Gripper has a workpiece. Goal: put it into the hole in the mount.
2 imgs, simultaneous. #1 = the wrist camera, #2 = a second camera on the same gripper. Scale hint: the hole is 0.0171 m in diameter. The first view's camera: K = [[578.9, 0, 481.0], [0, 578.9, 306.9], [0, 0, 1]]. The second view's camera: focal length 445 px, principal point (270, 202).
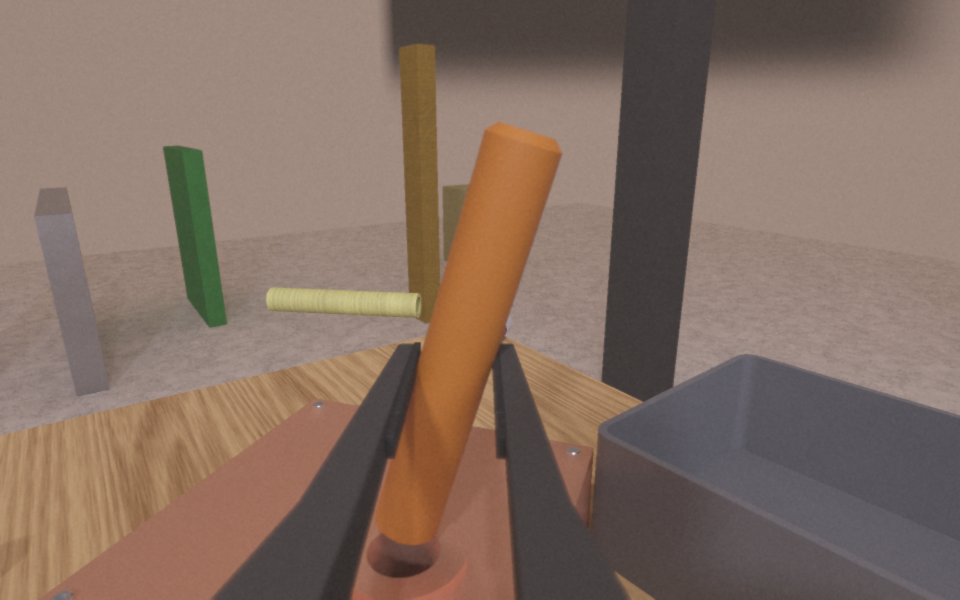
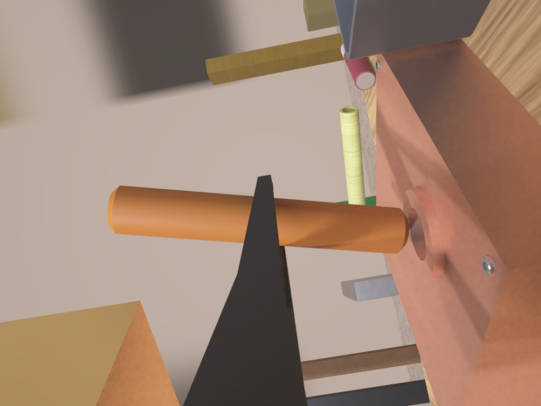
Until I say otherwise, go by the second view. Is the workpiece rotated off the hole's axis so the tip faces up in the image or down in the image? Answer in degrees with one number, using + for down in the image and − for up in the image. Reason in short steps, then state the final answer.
Tip at (402, 231)
50 mm back along its center line: (250, 219)
If it were straight, that would be at (253, 256)
The difference has a component of 35.8 px up in the image
At about 3.06 px/mm, that's 35.8 / 3.06 = 11.7 mm
Its tail end leans asin(11.7 / 50) = 14° that way, so its tip points down in the image
Final answer: +14

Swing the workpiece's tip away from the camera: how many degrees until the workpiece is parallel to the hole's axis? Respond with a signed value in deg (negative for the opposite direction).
-10

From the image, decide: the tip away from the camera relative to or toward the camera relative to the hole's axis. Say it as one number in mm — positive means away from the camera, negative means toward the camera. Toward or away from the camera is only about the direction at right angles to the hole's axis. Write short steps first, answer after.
The second view: tip at (402, 231), hole at (416, 234)
The first view: tip at (405, 527), hole at (403, 550)
Let g be the gap along the axis, d the offset away from the second view's camera, and s the offset downward in the second view
s ≈ -1.8 mm
In the second view it looks 4.3 mm out along the axis: 0.97 g + 0.24 d = 4.3
In the first view it looks 5.0 mm out along the axis: 0.76 g + 0.6 d - 0.24 s = 5.0
Solving: g = 3.7 mm, d = 2.9 mm
Final answer: +2.9
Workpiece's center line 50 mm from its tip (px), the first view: (463, 338)
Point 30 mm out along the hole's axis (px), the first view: (398, 436)
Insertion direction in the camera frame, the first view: [0.00, 0.95, 0.31]
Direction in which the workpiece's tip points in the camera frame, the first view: [-0.28, 0.91, 0.31]
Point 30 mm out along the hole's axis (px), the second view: (324, 250)
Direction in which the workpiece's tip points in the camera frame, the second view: [0.99, 0.08, 0.08]
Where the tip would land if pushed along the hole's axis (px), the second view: (413, 229)
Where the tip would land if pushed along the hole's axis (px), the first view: (405, 540)

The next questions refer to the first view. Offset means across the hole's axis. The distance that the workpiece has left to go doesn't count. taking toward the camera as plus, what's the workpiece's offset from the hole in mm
-3.3 mm

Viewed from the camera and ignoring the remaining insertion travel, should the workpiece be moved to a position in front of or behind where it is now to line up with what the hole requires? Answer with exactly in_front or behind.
in_front
